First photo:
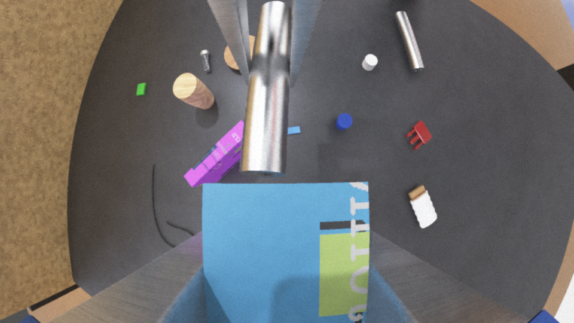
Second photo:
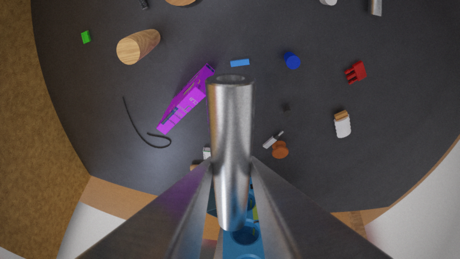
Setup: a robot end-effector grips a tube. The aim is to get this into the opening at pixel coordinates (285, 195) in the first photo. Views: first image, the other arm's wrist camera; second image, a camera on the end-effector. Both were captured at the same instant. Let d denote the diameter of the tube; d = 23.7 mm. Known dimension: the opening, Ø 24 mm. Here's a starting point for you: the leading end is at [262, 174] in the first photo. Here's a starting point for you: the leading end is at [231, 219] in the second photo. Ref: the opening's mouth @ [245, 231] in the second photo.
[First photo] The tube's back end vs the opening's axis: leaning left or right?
right
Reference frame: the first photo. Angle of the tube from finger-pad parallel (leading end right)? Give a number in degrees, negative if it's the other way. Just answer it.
0.0
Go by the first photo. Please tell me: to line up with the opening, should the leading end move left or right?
right
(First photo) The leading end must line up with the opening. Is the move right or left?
right
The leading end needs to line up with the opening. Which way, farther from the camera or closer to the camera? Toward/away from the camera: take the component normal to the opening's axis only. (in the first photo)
closer
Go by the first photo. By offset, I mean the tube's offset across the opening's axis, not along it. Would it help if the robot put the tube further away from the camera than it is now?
No
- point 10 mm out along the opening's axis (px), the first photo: [285, 173]
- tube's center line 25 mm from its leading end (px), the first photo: [265, 127]
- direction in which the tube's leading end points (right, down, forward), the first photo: [-0.04, 0.98, -0.20]
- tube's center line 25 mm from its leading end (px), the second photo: [231, 202]
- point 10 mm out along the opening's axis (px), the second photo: [246, 226]
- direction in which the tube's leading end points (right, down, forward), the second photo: [0.01, 0.86, 0.51]
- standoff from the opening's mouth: 10.9 mm
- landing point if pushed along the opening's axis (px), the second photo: [232, 225]
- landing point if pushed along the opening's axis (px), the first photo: [262, 195]
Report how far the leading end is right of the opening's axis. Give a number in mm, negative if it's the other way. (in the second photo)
-11.5
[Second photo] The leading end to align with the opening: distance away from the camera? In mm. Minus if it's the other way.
-7.1
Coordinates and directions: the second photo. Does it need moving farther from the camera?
No.
